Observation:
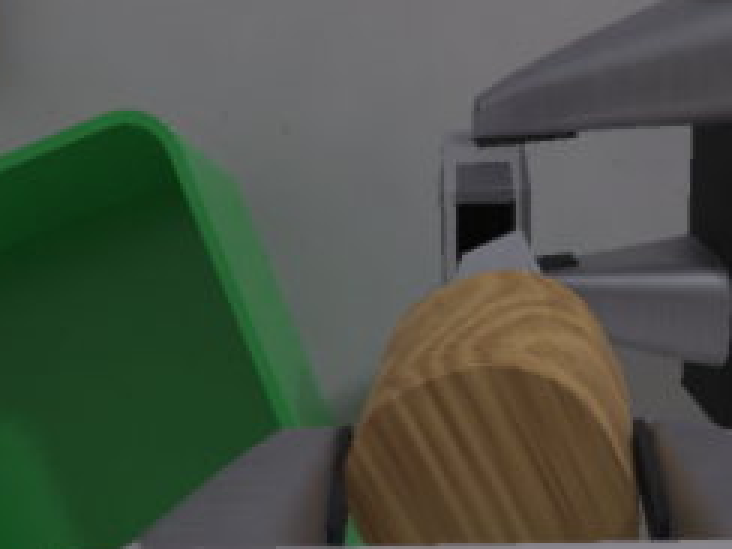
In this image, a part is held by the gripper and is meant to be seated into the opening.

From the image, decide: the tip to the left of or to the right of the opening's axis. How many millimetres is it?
right, 4 mm
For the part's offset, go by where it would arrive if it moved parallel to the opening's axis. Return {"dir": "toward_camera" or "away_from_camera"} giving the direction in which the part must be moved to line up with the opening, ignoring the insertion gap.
{"dir": "away_from_camera"}
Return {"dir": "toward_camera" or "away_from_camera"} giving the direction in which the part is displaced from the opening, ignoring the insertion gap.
{"dir": "toward_camera"}
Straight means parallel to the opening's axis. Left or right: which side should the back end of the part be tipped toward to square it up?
Right
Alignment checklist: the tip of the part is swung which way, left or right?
right
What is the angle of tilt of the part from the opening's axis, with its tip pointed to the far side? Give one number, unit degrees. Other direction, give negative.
2
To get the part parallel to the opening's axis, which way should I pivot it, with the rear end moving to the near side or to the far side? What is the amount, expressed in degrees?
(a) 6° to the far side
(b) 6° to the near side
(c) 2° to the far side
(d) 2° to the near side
c
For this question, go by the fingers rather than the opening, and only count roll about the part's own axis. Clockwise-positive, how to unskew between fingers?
+25°
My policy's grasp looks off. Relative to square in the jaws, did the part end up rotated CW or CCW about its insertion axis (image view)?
CCW
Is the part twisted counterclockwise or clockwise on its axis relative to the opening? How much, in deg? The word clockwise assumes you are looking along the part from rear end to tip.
counterclockwise, 25°
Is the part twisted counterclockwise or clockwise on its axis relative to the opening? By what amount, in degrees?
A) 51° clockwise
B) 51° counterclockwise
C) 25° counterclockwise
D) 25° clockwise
C
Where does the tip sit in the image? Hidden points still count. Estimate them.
[517, 287]
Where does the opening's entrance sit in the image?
[486, 255]
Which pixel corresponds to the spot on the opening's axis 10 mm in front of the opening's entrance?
[487, 278]
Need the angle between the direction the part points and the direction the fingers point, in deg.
8°
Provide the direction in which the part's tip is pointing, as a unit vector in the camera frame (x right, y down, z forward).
[0.11, -0.44, 0.89]
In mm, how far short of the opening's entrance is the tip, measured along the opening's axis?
22 mm
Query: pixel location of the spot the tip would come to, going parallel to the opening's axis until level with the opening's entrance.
[512, 238]
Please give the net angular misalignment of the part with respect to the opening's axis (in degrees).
5°
